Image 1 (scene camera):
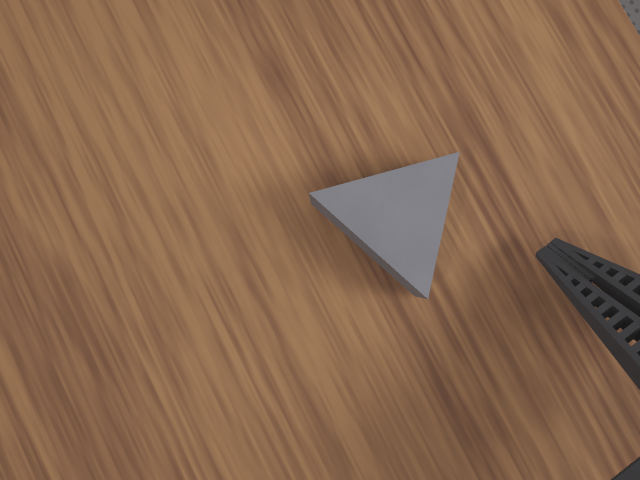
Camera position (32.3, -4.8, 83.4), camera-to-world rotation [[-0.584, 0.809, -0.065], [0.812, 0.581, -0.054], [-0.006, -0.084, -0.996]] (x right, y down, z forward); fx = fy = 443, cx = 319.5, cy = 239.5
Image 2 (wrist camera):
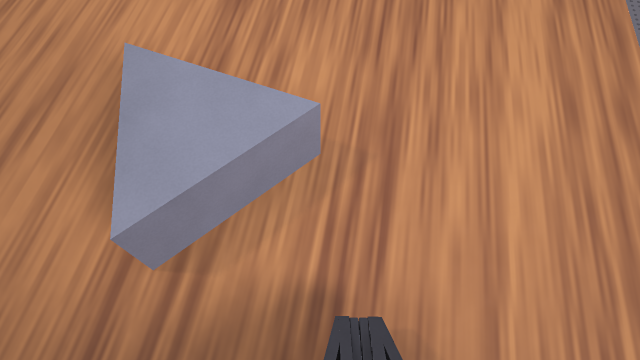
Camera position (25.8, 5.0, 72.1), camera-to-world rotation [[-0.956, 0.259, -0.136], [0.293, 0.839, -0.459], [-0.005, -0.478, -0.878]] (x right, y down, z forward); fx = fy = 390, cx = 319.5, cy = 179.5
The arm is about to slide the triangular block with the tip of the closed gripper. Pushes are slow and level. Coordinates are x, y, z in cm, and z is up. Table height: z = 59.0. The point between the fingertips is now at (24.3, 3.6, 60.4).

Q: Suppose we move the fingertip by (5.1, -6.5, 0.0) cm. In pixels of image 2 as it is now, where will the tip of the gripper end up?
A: (154, 177)

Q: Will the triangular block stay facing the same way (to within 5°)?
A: No.
